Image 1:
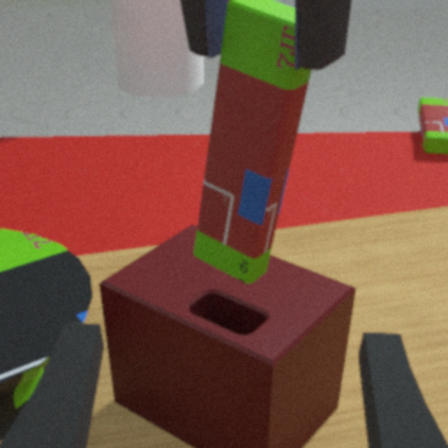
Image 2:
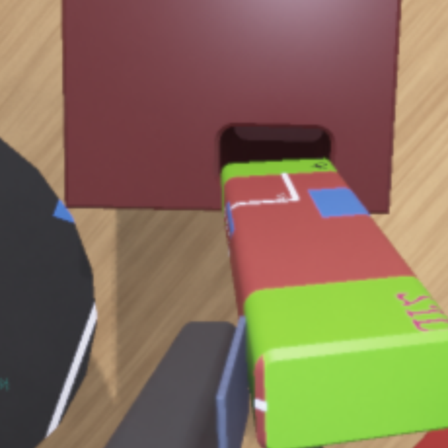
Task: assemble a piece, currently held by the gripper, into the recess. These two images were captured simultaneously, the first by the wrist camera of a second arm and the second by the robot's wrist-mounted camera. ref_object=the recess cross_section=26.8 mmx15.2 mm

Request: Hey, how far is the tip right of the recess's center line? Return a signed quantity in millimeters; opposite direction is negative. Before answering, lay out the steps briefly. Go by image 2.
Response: Tip at (277, 187), recess at (274, 159)
Gap along the axis ≈ 20.3 mm
Pushed straight in, it lands at (279, 161)
Its miss has a component of 4.9 px right
Scale that way ≈ 4.17 px/mm
Offset = 4.9 / 4.17 = 1.2 mm
So: 1.2
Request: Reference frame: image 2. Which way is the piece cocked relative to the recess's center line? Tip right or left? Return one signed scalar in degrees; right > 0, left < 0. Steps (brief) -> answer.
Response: Tip at (277, 187)
50 mm back along its center line: (317, 281)
If it were straight, that would be at (269, 293)
The difference has a component of 46.9 px right
At about 6.75 px/mm, that's 46.9 / 6.75 = 6.9 mm
Its back end leans asin(6.9 / 50) = 8° that way, so its tip points left
So: -8
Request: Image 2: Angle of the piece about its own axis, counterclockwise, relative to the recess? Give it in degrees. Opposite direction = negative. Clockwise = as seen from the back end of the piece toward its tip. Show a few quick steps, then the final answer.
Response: Across its tip, its midline runs from (225, 191) to (327, 184)
Matched to the recess, that would run from (225, 188) to (327, 186)
So it's rolled about 3° counterclockwise
So: 3
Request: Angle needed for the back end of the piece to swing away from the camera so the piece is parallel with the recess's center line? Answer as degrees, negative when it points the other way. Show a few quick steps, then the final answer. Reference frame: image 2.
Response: Tip at (277, 187)
50 mm back along its center line: (317, 281)
If it were straight, that would be at (269, 293)
The difference has a component of 13.9 px toward the camera
At about 6.34 px/mm, that's 13.9 / 6.34 = 2.2 mm
Its back end leans asin(2.2 / 50) = 3° that way, so its tip points away from the camera
So: 3
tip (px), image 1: (229, 263)
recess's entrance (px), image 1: (227, 310)
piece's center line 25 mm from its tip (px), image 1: (241, 198)
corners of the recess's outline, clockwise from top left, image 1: (184, 307), (210, 288), (271, 314), (245, 335)
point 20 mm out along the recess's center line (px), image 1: (227, 262)
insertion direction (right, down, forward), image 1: [0.00, 0.77, 0.63]
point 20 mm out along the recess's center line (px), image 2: (272, 184)
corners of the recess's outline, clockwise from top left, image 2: (219, 126), (331, 129), (329, 190), (218, 188)
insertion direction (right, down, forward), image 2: [-0.07, -0.17, 0.98]
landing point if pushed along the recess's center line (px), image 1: (229, 312)
